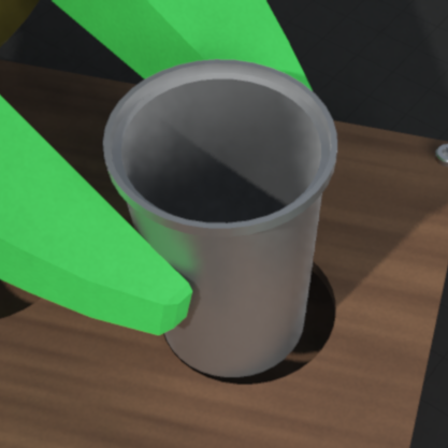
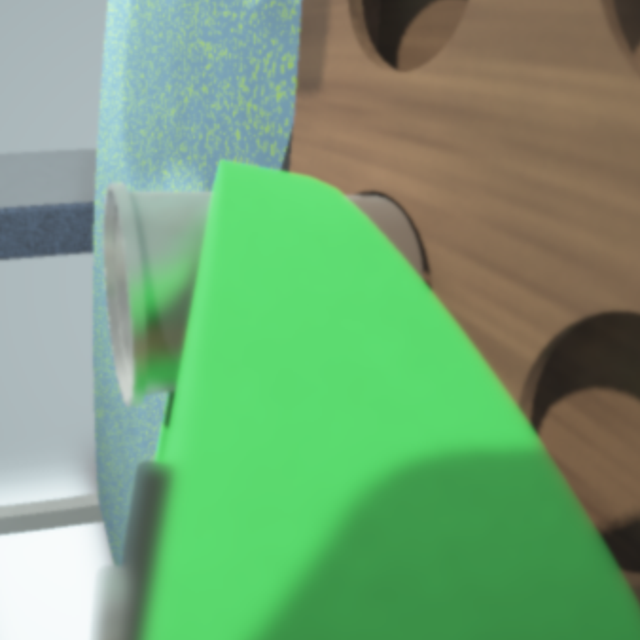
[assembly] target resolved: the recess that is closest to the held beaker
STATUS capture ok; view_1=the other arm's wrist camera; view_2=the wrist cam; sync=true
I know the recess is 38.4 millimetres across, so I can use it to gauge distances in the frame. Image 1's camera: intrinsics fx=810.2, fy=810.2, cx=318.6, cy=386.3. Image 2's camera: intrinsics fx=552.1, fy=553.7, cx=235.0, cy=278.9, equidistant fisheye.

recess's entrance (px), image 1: (248, 308)
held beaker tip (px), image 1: (233, 316)
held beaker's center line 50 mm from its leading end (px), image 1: (221, 142)
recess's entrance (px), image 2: (370, 284)
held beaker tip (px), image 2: (376, 273)
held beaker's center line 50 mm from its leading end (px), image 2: (120, 295)
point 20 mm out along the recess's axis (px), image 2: (283, 294)
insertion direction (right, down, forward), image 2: [0.93, -0.08, 0.35]
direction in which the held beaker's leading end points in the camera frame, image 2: [0.95, -0.08, 0.32]
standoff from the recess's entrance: 0.8 mm
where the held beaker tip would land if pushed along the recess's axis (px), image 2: (379, 273)
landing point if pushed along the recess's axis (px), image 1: (234, 318)
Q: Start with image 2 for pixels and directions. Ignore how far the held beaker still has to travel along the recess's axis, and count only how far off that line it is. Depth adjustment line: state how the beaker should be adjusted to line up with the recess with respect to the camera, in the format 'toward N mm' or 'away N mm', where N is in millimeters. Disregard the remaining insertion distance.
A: away 3.4 mm
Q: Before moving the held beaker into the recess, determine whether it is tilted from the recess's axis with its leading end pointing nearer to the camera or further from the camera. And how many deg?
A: nearer, 2.3°
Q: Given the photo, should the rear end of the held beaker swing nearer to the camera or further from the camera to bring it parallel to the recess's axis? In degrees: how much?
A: nearer, 2.3°
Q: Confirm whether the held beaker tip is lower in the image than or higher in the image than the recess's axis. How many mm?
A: higher, 2.1 mm
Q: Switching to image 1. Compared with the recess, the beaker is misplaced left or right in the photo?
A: Left
